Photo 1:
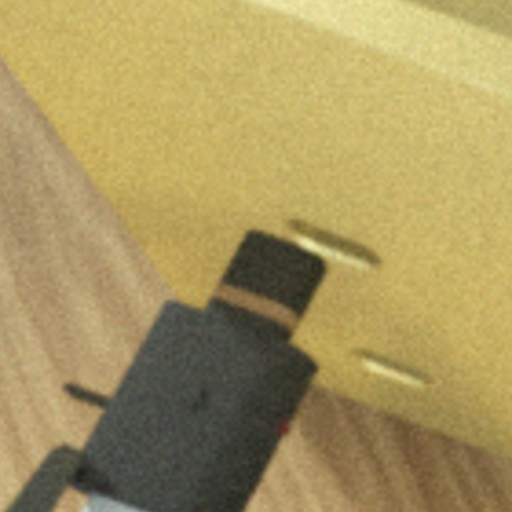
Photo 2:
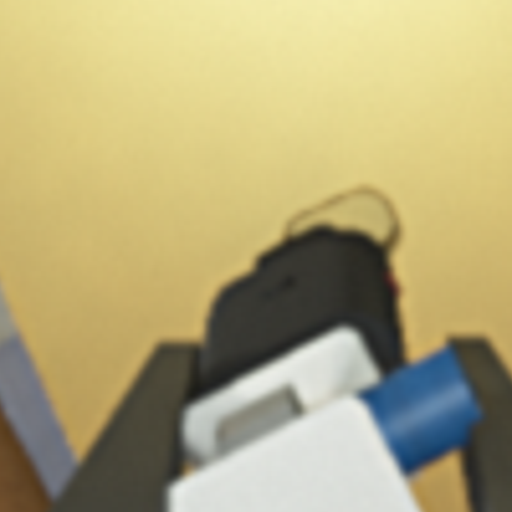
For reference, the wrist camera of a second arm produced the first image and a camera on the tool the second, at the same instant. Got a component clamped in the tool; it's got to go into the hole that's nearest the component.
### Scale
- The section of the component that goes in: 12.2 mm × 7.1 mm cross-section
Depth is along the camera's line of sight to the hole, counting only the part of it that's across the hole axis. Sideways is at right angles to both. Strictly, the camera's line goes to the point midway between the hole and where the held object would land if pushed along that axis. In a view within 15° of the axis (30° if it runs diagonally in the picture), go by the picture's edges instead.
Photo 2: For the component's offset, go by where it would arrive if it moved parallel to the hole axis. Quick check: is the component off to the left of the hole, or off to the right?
It's off to the left.
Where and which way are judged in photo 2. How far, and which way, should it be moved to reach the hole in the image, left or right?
5.2 mm right
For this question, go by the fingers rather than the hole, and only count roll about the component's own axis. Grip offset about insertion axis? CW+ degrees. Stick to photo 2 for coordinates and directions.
-27°
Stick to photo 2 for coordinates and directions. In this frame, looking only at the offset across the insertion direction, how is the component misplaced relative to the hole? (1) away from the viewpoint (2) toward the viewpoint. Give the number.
1
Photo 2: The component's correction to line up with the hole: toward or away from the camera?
Toward
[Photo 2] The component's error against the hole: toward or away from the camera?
Away
